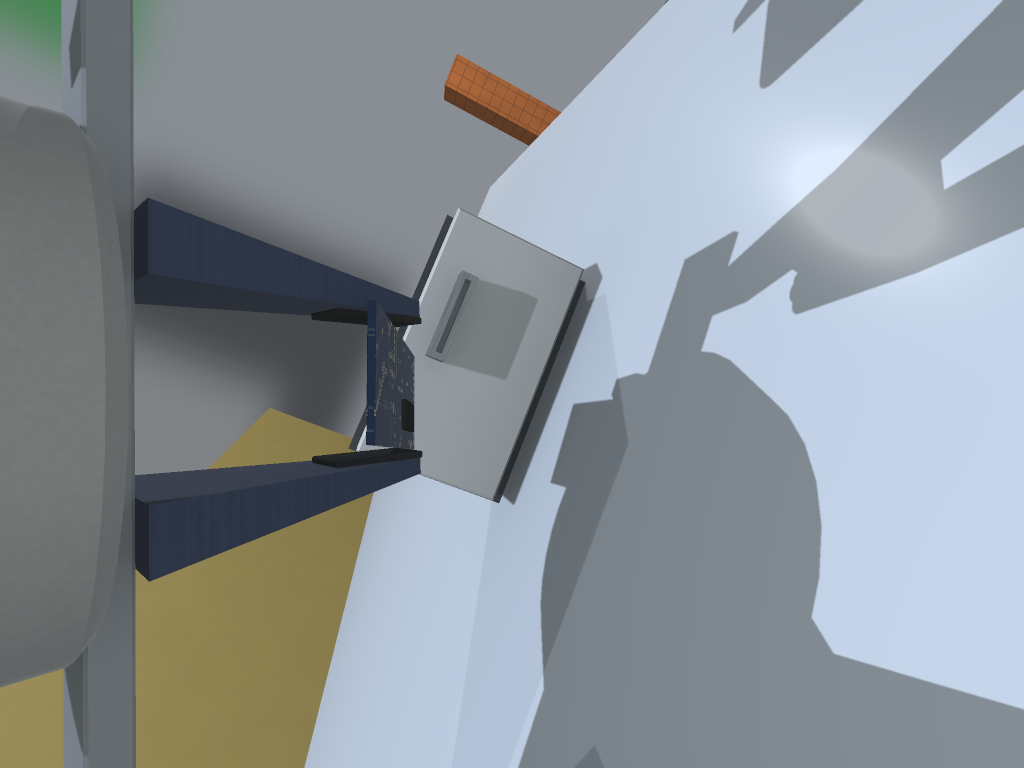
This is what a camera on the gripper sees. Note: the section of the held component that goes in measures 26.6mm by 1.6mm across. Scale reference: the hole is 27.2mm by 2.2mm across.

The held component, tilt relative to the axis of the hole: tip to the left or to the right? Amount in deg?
11° right

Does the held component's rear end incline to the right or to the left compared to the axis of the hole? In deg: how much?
11° left

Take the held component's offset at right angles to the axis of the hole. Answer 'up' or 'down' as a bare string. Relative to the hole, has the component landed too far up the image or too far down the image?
down

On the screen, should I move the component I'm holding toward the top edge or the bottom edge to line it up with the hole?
top

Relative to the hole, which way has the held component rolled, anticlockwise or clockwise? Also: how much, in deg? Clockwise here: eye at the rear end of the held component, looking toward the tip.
23° anticlockwise

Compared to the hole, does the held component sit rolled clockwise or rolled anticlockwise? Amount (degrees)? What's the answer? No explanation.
23° anticlockwise

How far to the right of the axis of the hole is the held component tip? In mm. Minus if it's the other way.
-15.7

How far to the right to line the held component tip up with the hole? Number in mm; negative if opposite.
15.7

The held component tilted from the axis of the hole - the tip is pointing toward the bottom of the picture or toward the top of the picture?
Down

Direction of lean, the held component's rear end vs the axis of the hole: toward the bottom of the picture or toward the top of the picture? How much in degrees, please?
8° up
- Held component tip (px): (411, 402)
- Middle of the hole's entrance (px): (453, 315)
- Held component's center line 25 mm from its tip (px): (398, 391)
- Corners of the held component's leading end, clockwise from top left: (409, 356), (414, 356), (414, 449), (409, 449)
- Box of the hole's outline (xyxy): [435, 278, 471, 353]
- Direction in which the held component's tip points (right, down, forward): [-0.05, 0.14, 0.99]
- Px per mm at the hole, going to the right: 2.9
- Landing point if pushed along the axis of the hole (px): (406, 399)
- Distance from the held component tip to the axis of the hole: 32.6 mm
